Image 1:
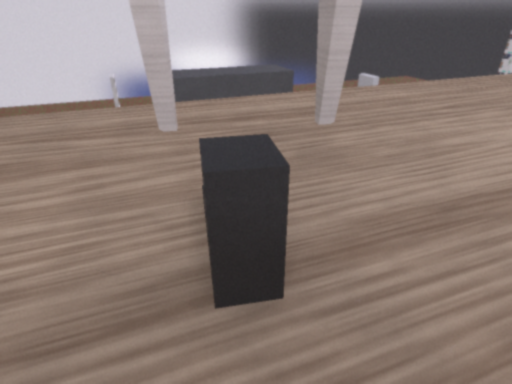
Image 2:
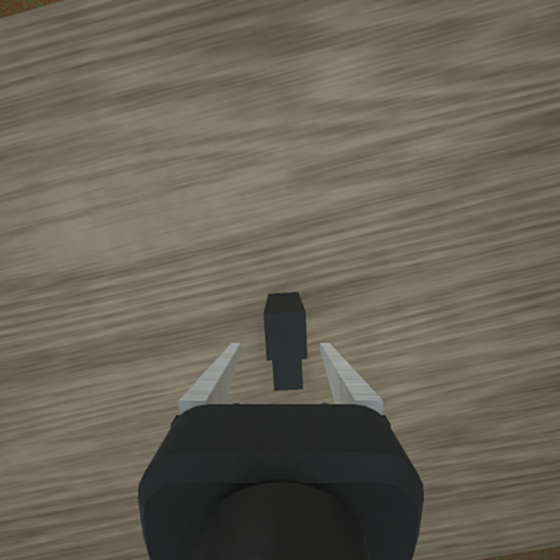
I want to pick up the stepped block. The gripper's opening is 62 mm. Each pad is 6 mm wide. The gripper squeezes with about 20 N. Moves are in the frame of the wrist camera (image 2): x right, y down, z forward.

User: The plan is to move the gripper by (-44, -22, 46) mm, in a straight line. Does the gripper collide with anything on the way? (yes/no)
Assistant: yes

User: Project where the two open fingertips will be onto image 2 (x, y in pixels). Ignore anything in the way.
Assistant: (204, 309) and (266, 309)

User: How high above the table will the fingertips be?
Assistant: 34 mm

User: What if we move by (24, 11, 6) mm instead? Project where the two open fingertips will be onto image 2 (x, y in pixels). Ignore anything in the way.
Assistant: (271, 356) and (347, 356)

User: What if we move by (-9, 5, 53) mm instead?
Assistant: (242, 335) and (302, 335)

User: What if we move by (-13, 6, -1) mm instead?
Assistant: (224, 354) and (304, 354)
